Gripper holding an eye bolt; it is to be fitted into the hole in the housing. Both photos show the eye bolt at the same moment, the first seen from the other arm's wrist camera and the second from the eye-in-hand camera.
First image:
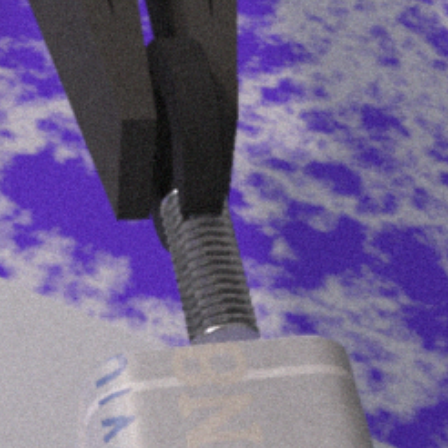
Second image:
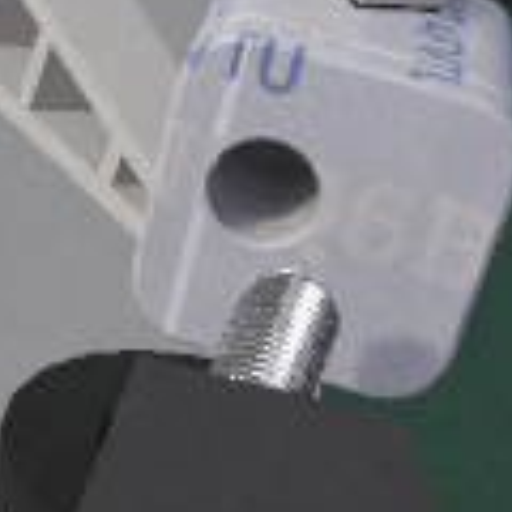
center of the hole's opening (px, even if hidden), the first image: (198, 389)
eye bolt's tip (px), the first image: (226, 344)
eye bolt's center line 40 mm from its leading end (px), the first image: (161, 66)
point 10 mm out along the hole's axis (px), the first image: (183, 312)
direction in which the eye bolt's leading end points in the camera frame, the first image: [0.27, 0.81, -0.52]
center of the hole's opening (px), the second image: (263, 194)
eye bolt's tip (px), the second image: (291, 314)
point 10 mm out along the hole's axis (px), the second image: (247, 248)
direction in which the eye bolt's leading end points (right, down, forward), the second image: [0.21, -0.46, 0.86]
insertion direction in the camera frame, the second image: [0.12, -0.53, 0.84]
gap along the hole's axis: 8.6 mm
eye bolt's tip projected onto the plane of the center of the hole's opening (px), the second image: (302, 265)
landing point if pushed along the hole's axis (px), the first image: (240, 409)

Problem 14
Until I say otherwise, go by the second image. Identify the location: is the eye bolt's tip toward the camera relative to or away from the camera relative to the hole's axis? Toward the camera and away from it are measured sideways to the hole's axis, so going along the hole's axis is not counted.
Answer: away

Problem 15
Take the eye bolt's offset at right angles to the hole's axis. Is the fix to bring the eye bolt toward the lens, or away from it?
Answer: Toward the lens, 5.2 mm.

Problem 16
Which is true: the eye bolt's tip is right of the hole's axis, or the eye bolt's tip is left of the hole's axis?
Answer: right

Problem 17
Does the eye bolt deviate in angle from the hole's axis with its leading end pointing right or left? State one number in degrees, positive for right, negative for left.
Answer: 6.2

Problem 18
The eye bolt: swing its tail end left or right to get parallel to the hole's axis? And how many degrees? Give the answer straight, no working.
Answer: right, 6.2°

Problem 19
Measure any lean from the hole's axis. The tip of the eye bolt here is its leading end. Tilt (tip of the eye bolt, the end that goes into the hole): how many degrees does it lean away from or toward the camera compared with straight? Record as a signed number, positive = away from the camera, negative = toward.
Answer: 2.6°

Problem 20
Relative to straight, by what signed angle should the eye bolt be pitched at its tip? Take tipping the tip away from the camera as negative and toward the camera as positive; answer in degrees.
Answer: +2.6°

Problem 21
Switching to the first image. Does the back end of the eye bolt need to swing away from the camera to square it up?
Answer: Yes

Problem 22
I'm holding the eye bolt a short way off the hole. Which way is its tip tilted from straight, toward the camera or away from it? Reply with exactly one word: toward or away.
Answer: away
